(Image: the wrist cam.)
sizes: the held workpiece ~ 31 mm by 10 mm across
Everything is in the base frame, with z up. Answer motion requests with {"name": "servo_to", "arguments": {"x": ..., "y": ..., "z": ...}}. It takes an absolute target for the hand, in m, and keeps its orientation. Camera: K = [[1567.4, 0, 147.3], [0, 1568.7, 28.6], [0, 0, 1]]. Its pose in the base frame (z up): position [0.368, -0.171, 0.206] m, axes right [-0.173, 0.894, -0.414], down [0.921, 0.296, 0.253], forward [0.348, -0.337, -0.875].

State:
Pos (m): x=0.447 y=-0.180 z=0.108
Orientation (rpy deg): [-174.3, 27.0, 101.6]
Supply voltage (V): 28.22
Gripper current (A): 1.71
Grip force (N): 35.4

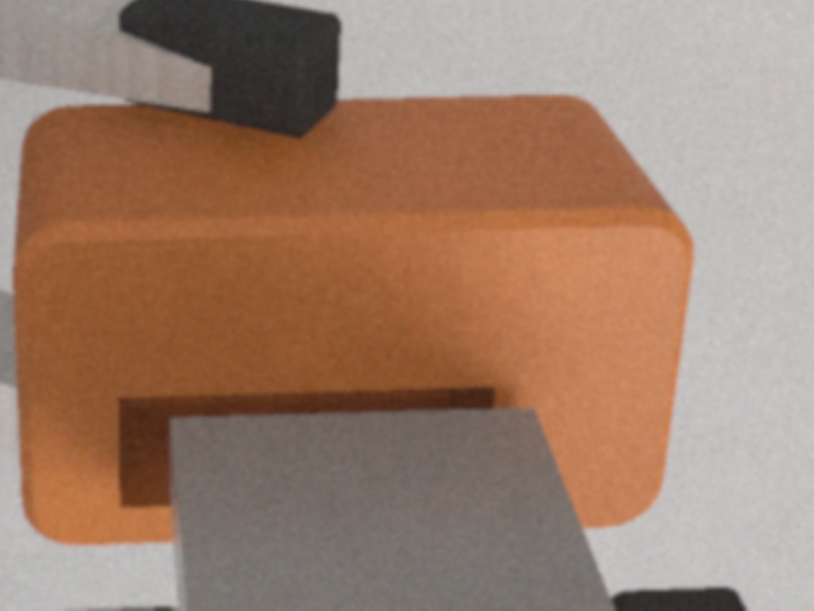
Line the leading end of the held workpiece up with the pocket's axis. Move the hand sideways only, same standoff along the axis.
{"name": "servo_to", "arguments": {"x": 0.447, "y": -0.183, "z": 0.110}}

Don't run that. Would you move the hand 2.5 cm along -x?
{"name": "servo_to", "arguments": {"x": 0.422, "y": -0.180, "z": 0.108}}
